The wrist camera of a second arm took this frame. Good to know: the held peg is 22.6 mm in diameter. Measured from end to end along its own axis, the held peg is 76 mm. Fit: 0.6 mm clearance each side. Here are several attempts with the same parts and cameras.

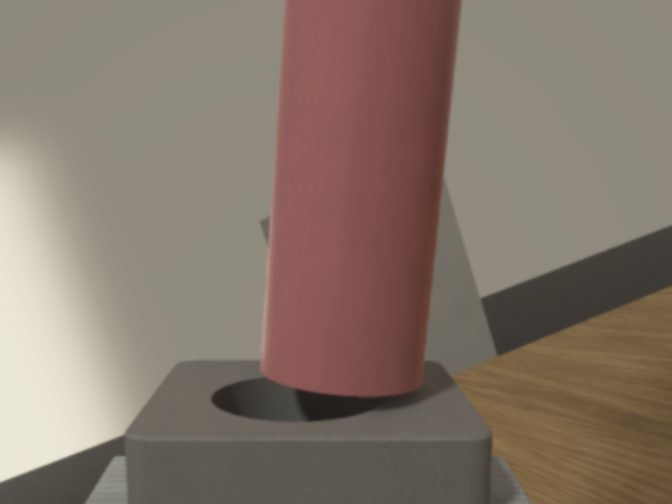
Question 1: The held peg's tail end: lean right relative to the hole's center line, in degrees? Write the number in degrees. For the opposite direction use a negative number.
+4
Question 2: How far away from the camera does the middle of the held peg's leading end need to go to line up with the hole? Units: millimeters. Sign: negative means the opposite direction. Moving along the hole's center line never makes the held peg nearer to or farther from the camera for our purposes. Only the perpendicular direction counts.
-1.5
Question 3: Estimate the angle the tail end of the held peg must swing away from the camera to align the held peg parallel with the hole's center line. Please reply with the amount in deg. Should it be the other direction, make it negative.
0
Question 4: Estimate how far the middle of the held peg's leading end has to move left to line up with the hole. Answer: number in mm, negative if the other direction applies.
+6.1
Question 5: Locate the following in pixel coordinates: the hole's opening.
(297, 396)
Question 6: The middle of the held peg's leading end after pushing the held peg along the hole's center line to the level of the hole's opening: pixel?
(340, 393)
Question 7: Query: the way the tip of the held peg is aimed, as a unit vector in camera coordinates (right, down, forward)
[-0.08, 0.98, 0.18]

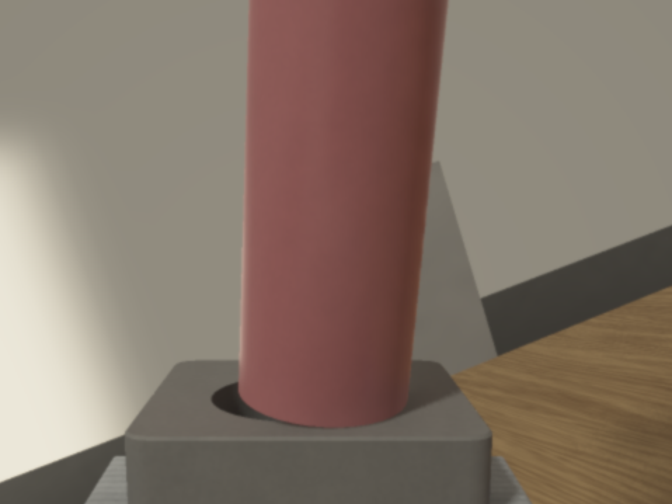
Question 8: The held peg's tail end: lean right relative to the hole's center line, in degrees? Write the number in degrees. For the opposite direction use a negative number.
+3
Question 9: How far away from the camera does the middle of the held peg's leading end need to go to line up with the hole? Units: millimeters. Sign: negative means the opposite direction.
+3.6
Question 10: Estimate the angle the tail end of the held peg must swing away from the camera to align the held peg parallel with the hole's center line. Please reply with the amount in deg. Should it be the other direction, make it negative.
+8
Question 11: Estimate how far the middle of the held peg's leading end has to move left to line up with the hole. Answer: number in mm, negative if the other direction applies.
+3.5
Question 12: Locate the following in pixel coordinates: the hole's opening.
(297, 396)
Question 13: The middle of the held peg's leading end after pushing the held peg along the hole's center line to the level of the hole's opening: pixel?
(322, 403)
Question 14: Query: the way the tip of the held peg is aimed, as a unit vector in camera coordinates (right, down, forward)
[-0.05, 0.95, 0.31]

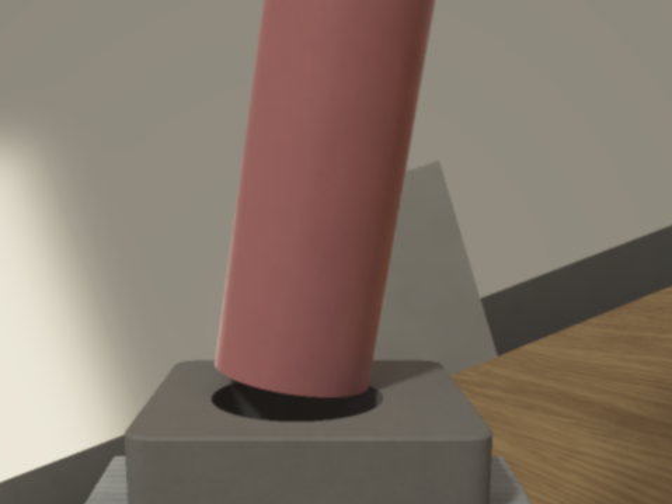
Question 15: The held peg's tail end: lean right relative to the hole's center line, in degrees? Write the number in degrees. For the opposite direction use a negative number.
+9
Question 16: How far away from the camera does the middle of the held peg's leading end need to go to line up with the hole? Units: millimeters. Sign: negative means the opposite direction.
-5.7
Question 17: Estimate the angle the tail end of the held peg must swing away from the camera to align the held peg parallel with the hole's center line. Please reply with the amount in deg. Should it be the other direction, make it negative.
0
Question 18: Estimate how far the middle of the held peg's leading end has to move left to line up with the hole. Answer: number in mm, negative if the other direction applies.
-0.8
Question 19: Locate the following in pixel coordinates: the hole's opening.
(297, 396)
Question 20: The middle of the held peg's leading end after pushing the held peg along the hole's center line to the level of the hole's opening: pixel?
(291, 385)
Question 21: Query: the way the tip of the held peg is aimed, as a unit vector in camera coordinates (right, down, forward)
[-0.15, 0.97, 0.18]

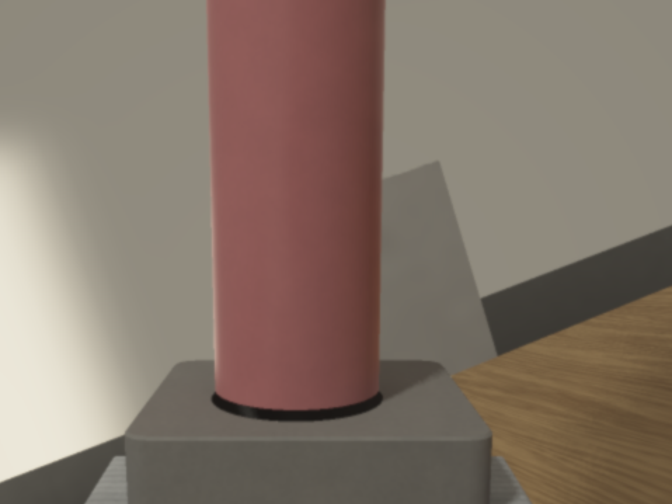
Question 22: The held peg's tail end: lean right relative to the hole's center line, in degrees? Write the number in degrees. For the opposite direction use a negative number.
0
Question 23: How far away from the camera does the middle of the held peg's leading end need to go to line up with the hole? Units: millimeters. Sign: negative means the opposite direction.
0.0
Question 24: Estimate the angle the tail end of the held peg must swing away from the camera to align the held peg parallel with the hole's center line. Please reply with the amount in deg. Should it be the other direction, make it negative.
0
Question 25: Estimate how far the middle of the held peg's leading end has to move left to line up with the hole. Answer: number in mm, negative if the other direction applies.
0.0
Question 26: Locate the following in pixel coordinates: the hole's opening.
(297, 396)
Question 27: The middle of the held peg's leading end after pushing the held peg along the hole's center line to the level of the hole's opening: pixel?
(297, 396)
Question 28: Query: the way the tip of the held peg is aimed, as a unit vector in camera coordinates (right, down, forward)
[0.00, 0.98, 0.18]

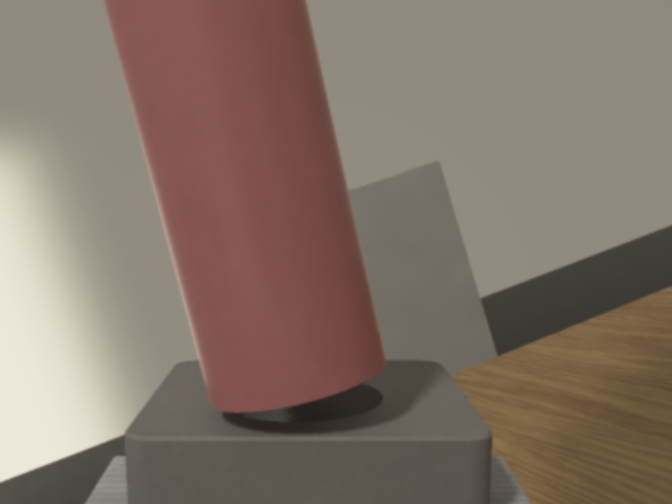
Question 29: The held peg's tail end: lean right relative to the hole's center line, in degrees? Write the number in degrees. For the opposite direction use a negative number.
-13
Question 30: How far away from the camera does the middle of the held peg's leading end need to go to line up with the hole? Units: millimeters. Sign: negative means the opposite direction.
+9.2
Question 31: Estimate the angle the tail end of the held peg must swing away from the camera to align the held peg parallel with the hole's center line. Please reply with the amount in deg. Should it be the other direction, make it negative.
0
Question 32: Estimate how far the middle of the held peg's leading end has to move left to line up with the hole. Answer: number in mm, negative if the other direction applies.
+0.1
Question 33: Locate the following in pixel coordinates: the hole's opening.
(297, 396)
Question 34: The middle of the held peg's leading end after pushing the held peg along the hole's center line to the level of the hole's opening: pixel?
(298, 415)
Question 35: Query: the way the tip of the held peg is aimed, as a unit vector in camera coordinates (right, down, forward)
[0.23, 0.96, 0.17]

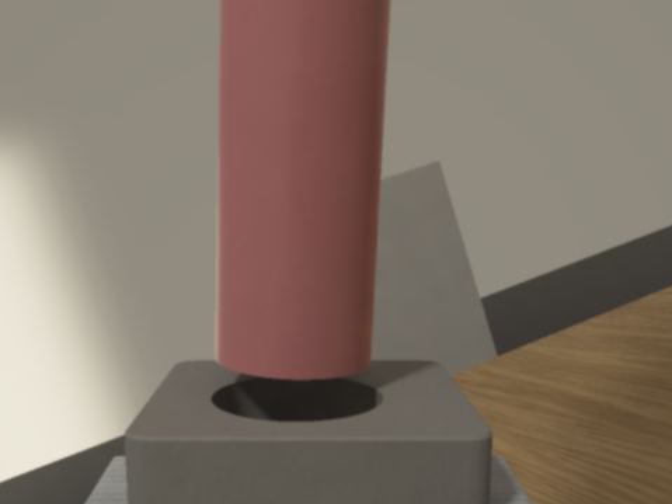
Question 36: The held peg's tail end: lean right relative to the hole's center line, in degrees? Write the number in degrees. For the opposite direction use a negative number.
+2
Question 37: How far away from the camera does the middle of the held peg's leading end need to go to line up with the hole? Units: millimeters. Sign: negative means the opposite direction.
-5.9
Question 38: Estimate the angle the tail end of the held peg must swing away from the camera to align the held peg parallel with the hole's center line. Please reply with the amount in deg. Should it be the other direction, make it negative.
+1
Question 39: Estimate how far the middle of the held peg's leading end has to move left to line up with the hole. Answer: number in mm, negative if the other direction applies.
-0.6
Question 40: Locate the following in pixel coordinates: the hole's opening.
(297, 396)
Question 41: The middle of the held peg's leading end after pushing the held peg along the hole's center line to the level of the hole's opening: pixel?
(293, 385)
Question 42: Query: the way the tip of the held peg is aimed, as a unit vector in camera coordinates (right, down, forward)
[-0.04, 0.98, 0.20]

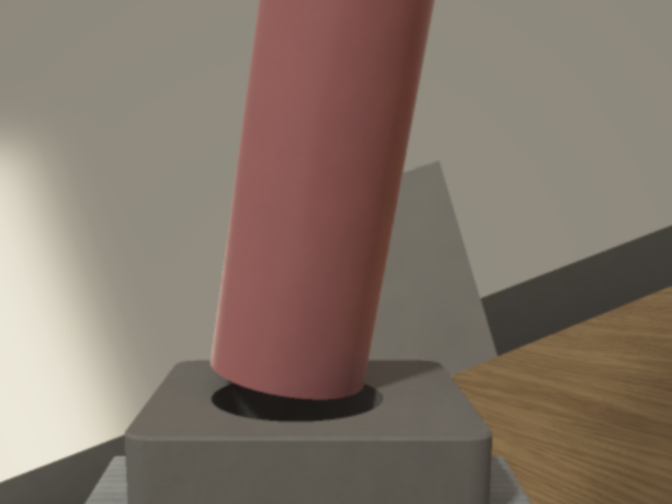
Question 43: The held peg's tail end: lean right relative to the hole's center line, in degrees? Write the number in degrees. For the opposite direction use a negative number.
+9
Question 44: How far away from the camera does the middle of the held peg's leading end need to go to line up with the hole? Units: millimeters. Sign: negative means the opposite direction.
-6.1
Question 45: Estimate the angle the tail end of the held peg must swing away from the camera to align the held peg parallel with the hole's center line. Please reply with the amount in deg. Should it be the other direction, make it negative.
+3
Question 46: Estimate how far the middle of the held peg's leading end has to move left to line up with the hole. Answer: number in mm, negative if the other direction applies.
-1.4
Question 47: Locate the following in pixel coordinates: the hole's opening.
(297, 396)
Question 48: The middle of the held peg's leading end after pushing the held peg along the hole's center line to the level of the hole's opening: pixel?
(287, 384)
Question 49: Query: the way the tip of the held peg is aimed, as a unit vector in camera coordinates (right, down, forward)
[-0.16, 0.96, 0.23]
